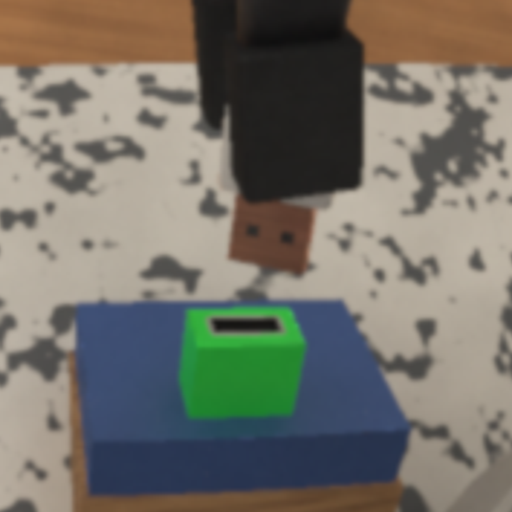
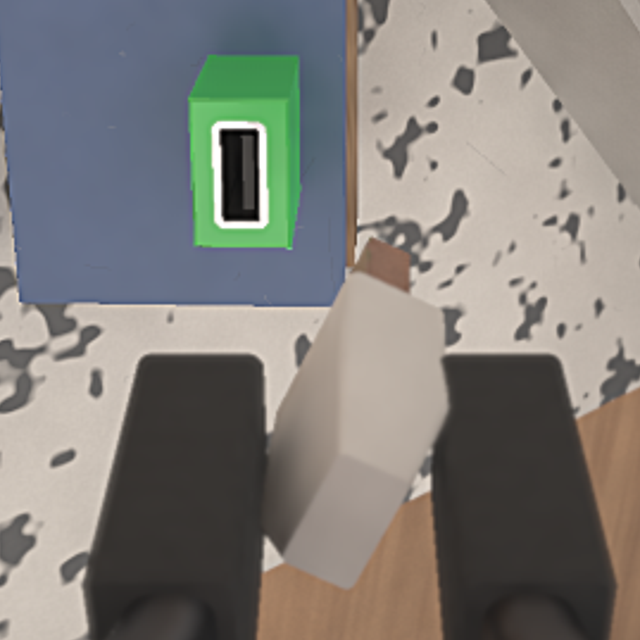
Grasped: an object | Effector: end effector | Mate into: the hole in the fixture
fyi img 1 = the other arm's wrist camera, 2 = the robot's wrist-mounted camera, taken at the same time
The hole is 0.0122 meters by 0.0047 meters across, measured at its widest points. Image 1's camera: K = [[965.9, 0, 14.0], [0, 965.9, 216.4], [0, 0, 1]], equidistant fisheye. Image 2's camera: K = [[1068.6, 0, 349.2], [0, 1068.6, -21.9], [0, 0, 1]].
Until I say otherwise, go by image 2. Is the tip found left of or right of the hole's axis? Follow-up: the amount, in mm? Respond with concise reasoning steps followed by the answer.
Tip at (364, 292), hole at (240, 175)
Gap along the axis ≈ 21.3 mm
Pushed straight in, it lands at (367, 196)
Its miss has a component of 128.7 px right
Scale that way ≈ 8.38 px/mm
Offset = 128.7 / 8.38 = 15.4 mm
Final answer: right, 15.4 mm

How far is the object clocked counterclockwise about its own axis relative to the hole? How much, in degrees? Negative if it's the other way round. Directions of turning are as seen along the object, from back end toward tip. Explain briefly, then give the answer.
Across its tip, its midline runs from (344, 283) to (385, 302)
Matched to the hole, that would run from (342, 292) to (387, 293)
So it's rolled about 25° clockwise
Final answer: -25

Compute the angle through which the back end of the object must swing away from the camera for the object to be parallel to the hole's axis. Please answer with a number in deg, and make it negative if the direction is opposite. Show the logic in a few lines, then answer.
Tip at (364, 292)
30 mm back along its center line: (346, 507)
If it were straight, that would be at (359, 514)
The difference has a component of 4.6 px towards the camera
At about 11.54 px/mm, that's 4.6 / 11.54 = 0.4 mm
Its back end leans asin(0.4 / 30) = 1° that way, so its tip points away from the camera
Final answer: 1

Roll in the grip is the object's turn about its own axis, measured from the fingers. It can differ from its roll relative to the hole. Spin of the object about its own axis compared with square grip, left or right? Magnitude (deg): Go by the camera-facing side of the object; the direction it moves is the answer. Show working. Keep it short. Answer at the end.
Across its tip, its midline runs from (344, 283) to (385, 302)
Square in the fingers, that would run from (342, 292) to (387, 293)
So it's rolled about 25° right
Final answer: right, 25°

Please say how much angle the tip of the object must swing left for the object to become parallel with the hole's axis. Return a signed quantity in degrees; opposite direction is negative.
2

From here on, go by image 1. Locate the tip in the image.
(267, 262)

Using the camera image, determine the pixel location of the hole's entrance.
(245, 325)

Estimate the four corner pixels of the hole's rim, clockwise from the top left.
(209, 318), (275, 317), (282, 332), (214, 333)

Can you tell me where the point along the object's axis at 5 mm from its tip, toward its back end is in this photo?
(272, 232)

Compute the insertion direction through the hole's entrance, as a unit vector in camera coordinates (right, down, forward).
[0.00, 0.89, 0.45]

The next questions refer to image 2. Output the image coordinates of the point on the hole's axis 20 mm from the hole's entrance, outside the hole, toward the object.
(215, 261)

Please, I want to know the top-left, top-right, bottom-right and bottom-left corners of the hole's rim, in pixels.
(218, 127), (259, 128), (261, 222), (222, 222)

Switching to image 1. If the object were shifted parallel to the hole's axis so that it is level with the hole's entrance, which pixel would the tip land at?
(250, 376)

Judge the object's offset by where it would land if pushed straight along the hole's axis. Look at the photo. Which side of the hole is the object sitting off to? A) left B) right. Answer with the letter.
B

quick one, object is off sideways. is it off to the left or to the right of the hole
to the right
